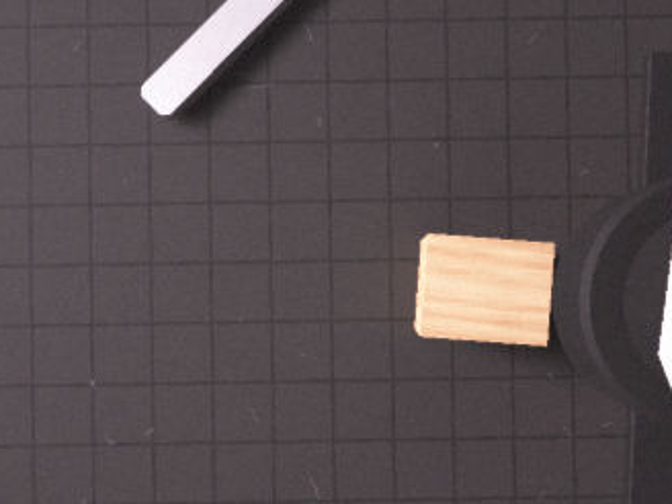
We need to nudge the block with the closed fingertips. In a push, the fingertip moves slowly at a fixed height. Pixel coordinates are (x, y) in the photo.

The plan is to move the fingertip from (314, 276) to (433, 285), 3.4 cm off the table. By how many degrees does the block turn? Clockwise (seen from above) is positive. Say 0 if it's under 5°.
0
